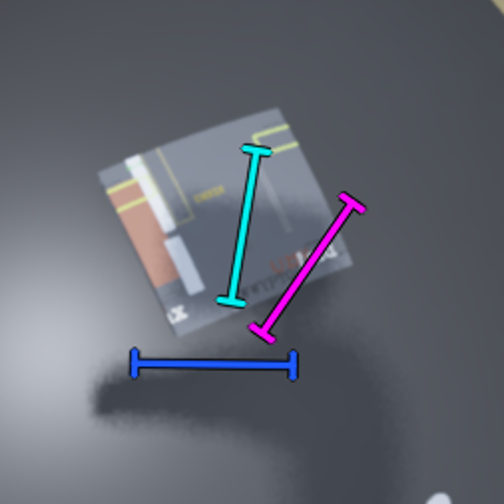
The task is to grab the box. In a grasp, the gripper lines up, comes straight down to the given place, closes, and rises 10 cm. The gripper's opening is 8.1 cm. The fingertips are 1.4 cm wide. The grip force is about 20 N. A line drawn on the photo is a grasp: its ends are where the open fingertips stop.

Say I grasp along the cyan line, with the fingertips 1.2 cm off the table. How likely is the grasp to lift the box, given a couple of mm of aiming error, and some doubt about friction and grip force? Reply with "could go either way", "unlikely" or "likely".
unlikely
